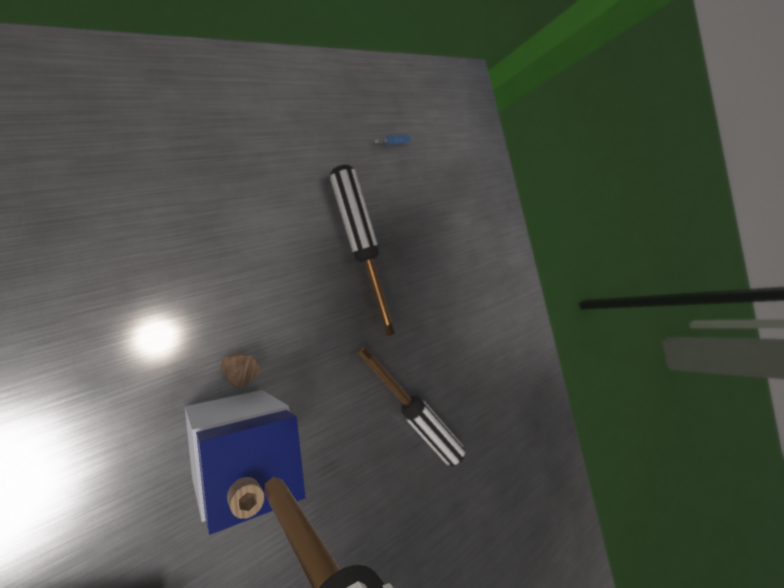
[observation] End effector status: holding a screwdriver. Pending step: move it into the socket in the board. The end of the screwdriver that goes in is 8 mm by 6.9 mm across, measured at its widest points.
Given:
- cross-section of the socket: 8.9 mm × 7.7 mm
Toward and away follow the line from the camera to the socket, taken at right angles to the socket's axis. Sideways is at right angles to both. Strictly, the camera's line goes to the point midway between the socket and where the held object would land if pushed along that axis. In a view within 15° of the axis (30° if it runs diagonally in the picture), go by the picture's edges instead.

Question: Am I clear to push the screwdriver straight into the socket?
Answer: No. Swing the screwdriver's tail end 2 degrees to the right and 3 degrees toward the viewer, pivoting on its tip. Twist it 6 degrees anticlockwise, as seen from its tail end. Shift the screwdriver 11.1 mm to the left and 15.0 mm away from the viewer. Then push it straight in.
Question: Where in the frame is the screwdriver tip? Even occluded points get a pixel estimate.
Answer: (273, 486)
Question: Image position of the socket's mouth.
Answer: (247, 501)
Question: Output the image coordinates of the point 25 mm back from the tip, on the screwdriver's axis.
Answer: (291, 517)
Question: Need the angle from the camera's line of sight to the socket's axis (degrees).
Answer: 25
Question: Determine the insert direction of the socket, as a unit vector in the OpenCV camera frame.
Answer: [-0.52, 0.07, 0.85]
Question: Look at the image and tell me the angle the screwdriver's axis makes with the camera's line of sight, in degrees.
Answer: 28
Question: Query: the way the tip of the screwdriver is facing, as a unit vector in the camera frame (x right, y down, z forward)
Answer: [-0.51, 0.01, 0.86]
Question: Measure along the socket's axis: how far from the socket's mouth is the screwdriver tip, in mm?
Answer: 35.5 mm
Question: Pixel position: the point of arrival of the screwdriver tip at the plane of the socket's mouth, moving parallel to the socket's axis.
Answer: (254, 459)
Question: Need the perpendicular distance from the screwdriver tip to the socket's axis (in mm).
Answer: 18.7
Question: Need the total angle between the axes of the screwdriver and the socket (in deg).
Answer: 3
